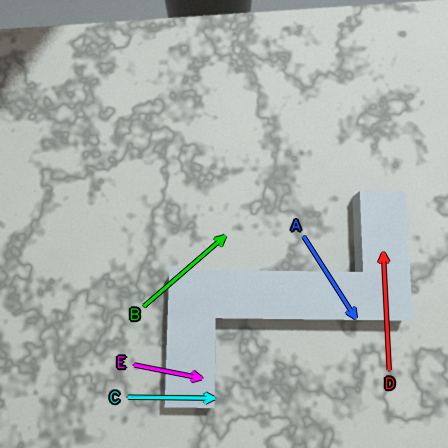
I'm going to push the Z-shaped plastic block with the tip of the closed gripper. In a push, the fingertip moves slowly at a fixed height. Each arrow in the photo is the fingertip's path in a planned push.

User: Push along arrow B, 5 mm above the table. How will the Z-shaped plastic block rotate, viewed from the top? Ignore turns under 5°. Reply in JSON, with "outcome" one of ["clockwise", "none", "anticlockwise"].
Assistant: {"outcome": "clockwise"}
